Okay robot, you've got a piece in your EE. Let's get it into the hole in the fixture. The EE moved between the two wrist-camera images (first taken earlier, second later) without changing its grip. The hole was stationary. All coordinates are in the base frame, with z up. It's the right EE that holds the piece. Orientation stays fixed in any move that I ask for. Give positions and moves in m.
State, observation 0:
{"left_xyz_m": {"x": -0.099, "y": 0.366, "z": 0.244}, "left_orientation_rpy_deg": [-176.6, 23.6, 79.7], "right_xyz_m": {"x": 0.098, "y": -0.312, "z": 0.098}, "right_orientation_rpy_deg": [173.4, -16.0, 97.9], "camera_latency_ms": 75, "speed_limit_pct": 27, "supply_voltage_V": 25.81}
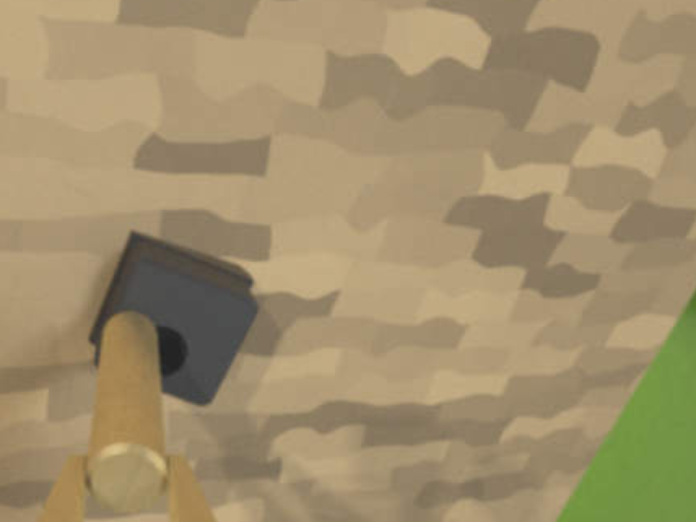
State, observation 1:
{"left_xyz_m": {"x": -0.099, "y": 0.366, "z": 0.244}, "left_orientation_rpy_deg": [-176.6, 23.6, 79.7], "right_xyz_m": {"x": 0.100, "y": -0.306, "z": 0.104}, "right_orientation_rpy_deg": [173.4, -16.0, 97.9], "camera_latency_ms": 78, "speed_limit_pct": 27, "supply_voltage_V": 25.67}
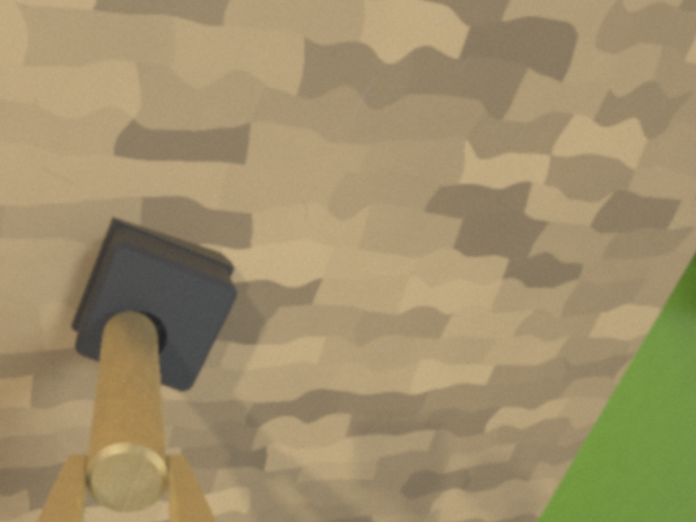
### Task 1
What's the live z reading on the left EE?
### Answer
0.244 m
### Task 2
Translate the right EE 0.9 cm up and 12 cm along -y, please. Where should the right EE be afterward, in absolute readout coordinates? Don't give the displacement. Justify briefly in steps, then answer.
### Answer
Now at {"x": 0.100, "y": -0.306, "z": 0.104}
Move by {"x": 0.000, "y": -0.120, "z": 0.009}
x: 0.100 + 0.000 = 0.100
y: -0.306 - 0.120 = -0.426
z: 0.104 + 0.009 = 0.113
Final answer: {"x": 0.100, "y": -0.426, "z": 0.113}
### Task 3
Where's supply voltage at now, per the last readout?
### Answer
25.67 V
